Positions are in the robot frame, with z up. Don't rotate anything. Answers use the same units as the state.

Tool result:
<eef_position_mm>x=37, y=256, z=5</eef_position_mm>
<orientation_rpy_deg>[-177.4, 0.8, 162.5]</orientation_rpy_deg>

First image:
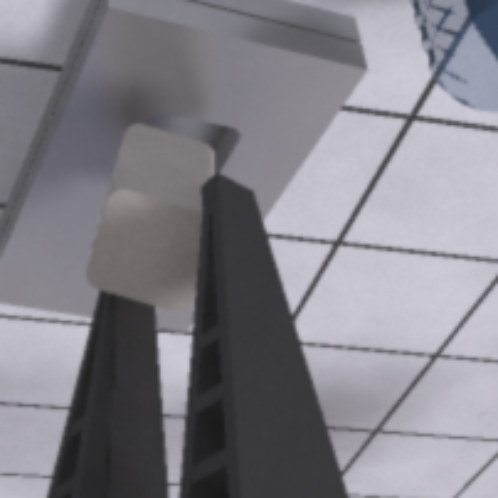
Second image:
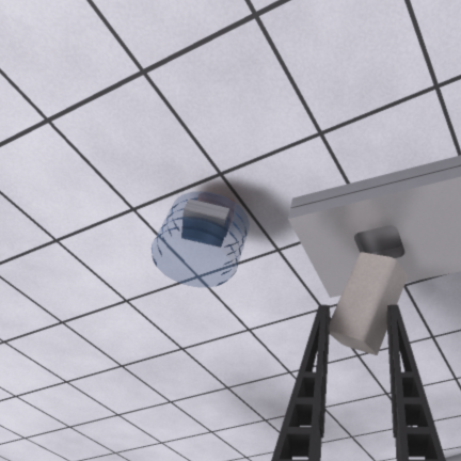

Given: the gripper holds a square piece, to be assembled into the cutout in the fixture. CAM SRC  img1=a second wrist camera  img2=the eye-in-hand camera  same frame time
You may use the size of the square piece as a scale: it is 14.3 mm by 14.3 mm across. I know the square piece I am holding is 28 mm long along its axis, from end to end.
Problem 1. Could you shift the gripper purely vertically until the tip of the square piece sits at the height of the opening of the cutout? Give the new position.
x=37, y=256, z=-1
